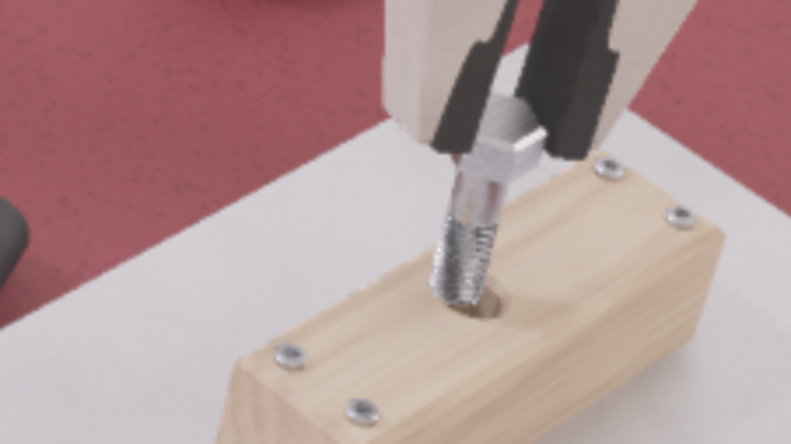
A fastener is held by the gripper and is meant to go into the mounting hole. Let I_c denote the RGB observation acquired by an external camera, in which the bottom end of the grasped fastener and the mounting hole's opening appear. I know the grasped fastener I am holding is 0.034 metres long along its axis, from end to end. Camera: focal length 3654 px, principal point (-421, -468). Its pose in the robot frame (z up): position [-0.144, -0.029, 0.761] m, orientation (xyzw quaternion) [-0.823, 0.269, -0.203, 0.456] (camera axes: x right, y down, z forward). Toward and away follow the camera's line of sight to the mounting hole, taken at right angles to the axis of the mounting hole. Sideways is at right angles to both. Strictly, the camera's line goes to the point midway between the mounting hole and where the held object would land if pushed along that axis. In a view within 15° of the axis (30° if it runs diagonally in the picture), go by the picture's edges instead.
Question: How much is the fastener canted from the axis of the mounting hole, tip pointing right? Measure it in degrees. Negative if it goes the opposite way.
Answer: 1
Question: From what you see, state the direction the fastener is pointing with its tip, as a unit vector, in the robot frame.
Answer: [0.02, -0.01, -1.00]
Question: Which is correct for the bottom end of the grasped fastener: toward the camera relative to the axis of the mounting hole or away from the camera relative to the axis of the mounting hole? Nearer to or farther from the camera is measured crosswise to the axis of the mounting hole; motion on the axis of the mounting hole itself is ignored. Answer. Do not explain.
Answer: toward
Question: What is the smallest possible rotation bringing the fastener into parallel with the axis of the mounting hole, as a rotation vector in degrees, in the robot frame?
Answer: [0, 1, 0]
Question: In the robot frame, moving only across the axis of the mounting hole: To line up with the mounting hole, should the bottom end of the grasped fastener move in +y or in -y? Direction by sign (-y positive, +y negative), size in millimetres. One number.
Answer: 1
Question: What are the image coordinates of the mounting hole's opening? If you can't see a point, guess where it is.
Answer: (473, 293)
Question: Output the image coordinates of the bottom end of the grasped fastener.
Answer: (454, 289)
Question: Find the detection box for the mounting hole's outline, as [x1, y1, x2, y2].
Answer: [443, 273, 503, 314]
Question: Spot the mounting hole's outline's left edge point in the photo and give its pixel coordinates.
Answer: (444, 284)
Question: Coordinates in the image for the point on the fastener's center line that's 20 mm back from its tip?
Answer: (480, 187)
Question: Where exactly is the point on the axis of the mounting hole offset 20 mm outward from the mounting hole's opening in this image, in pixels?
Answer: (502, 191)
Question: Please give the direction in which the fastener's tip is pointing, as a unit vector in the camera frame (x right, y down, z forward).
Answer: [-0.07, 0.86, 0.51]
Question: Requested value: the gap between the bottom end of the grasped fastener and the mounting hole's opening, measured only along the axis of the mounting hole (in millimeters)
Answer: 2
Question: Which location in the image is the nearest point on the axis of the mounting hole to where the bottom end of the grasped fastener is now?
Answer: (476, 284)
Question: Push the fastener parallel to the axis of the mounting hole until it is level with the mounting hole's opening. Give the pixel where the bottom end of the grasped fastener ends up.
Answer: (452, 297)
